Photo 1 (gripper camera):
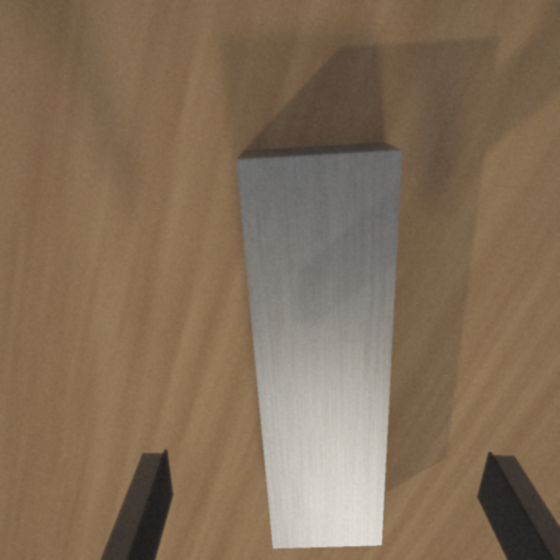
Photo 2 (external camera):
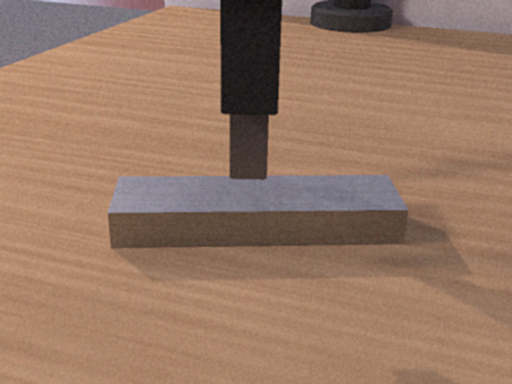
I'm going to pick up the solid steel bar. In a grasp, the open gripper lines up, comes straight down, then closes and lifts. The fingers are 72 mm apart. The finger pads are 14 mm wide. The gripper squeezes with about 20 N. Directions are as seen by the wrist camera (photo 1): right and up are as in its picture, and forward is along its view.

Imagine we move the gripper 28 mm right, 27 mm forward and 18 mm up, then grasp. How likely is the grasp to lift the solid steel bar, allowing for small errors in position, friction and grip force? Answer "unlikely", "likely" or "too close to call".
unlikely

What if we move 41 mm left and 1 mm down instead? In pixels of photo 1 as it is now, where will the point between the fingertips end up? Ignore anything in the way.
(148, 477)
